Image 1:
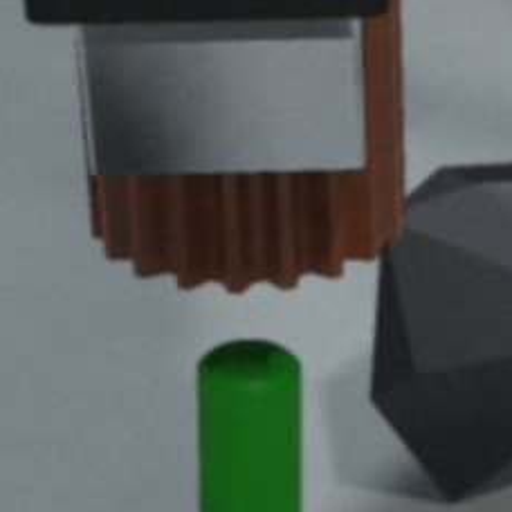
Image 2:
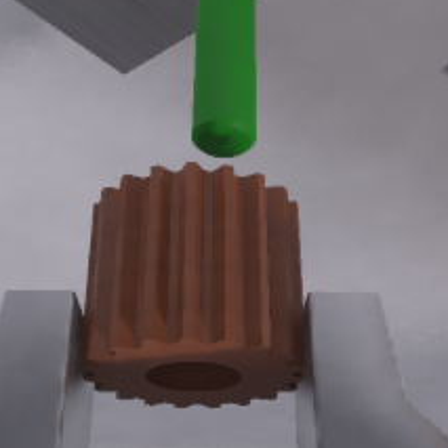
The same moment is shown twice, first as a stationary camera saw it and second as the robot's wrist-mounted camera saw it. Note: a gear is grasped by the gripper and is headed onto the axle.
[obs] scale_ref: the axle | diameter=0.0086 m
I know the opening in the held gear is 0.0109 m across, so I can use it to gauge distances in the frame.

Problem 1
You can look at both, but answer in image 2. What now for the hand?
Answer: Swing the gear's tail end 2 degrees toward the camera, pivoting on its leading end. Shift the gear 3.3 mm right. Then guide it straight on.
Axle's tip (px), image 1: (249, 359)
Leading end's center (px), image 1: (249, 218)
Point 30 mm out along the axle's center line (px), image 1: (245, 21)
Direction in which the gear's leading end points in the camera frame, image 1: [-0.01, 0.86, 0.51]
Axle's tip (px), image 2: (223, 142)
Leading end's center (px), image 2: (196, 216)
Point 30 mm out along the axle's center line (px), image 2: (219, 360)
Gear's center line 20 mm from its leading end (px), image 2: (193, 373)
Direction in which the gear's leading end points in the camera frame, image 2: [0.01, -0.86, 0.51]
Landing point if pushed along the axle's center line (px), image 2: (198, 142)
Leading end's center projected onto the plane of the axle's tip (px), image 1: (250, 340)
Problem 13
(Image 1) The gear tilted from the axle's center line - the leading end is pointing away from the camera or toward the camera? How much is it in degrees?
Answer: Away, 1 degree
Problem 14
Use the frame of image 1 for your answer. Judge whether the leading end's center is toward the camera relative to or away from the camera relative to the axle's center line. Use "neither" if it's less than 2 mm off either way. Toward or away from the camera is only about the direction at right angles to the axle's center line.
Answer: Away
